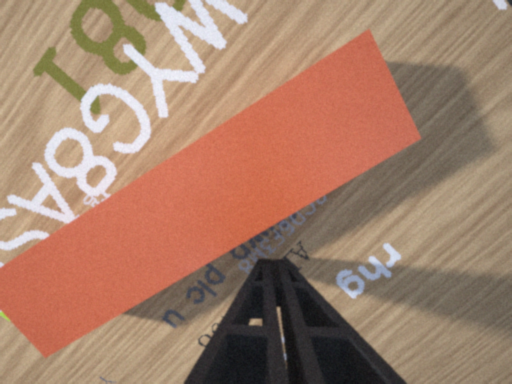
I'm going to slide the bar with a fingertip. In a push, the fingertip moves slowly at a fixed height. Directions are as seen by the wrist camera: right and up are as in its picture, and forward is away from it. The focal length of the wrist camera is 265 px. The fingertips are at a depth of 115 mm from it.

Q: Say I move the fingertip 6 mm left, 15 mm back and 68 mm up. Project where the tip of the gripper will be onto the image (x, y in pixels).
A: [257, 98]

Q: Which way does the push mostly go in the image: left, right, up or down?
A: up

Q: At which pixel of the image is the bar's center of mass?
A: [195, 203]

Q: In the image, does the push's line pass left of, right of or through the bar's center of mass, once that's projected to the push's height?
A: Right of it

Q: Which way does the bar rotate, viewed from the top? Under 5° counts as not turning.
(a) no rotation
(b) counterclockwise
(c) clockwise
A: b
